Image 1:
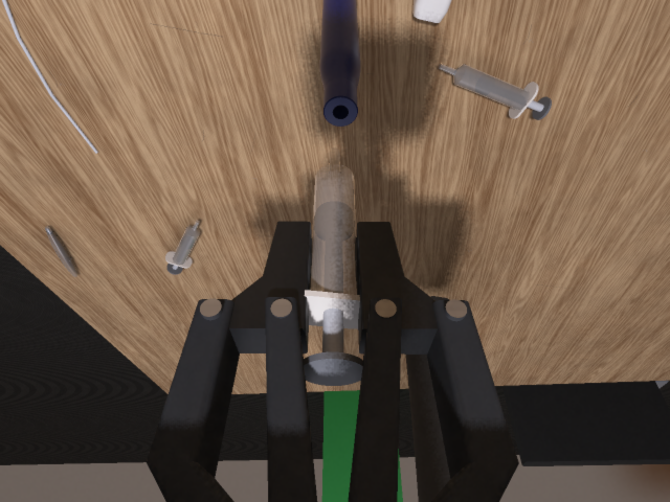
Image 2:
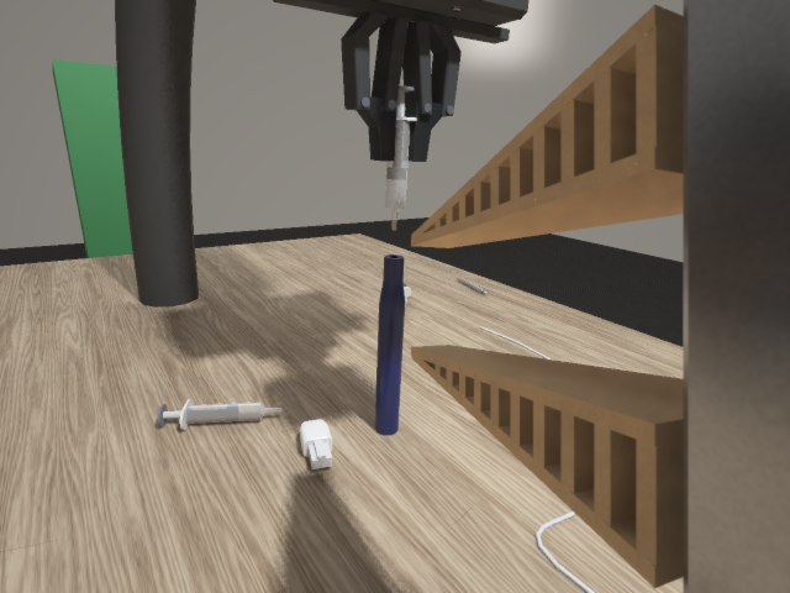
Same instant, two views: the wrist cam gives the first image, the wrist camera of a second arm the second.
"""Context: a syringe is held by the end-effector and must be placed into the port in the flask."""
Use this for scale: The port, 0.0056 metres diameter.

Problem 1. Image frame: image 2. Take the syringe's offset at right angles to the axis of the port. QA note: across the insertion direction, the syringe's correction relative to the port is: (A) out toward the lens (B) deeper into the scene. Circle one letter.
A

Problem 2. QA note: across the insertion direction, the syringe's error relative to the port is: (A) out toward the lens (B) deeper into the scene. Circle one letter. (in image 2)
B

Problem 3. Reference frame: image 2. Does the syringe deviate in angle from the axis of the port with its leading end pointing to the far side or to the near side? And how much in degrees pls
0 degrees

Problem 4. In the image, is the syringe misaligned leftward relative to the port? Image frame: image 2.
Yes

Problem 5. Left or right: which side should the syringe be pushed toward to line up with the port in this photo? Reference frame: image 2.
right

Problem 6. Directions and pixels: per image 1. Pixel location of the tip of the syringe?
(334, 151)

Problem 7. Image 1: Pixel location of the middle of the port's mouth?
(340, 112)

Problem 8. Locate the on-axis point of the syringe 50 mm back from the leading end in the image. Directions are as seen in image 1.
(333, 271)

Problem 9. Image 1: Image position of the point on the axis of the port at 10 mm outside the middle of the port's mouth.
(340, 129)

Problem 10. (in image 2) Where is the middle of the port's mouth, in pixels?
(394, 256)

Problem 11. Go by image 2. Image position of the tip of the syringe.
(393, 229)

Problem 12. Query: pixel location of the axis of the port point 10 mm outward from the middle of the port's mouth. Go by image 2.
(394, 240)

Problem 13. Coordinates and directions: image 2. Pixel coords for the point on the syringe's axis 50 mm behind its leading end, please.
(398, 141)

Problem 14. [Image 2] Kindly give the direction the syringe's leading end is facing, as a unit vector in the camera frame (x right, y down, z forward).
[-0.05, 0.94, 0.33]

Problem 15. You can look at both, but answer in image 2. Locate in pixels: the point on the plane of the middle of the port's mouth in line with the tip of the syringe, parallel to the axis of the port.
(392, 254)

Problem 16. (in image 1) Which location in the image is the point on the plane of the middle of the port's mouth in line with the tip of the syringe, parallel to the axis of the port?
(335, 124)
